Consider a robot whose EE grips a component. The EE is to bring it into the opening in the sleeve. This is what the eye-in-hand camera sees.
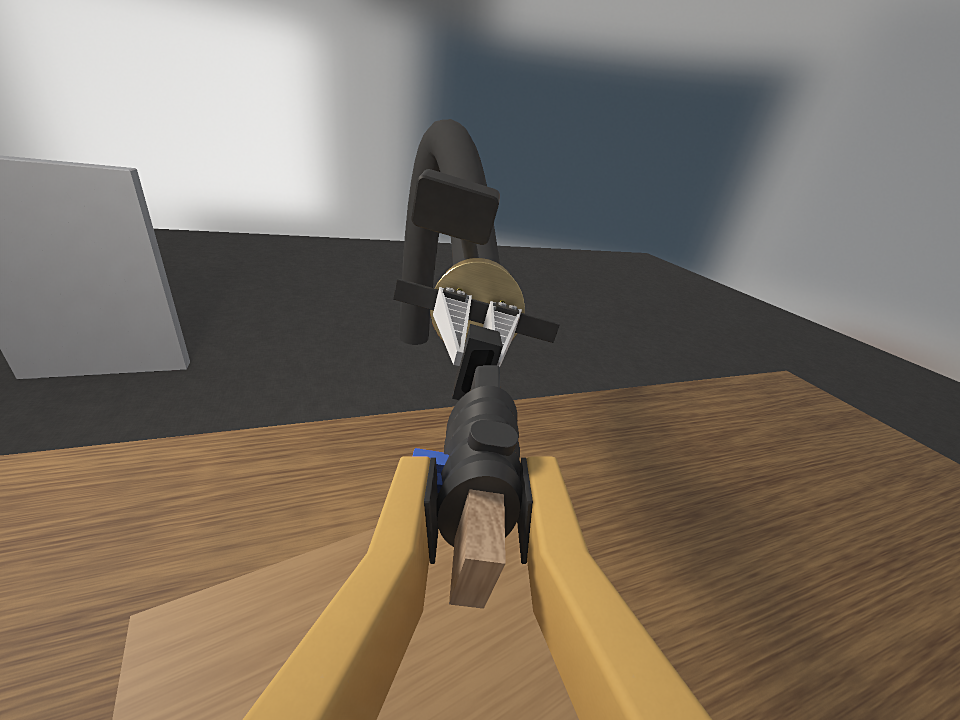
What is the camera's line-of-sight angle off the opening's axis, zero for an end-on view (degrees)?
20
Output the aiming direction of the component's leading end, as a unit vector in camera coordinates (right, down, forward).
[0.03, -0.59, 0.81]
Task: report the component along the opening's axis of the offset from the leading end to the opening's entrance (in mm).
17.6
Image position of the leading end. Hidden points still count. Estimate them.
[482, 385]
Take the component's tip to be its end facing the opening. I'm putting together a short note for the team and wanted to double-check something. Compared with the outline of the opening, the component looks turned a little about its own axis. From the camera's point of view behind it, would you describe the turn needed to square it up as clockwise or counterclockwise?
Clockwise
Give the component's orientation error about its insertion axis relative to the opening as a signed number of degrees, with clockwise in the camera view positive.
-4°
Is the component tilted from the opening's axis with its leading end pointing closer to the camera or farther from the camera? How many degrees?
18° closer
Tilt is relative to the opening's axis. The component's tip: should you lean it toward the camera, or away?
away
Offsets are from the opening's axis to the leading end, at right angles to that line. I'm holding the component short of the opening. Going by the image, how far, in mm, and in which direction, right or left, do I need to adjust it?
2.4 mm, left
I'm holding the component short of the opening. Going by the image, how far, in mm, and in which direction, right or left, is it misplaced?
2.4 mm, right
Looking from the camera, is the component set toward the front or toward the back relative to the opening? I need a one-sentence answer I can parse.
It is set toward the front.
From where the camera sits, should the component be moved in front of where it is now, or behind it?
behind
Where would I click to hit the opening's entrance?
[476, 373]
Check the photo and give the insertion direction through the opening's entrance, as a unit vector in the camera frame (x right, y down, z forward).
[0.00, -0.31, 0.95]
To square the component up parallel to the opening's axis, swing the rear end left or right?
Right
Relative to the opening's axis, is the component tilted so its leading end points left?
No
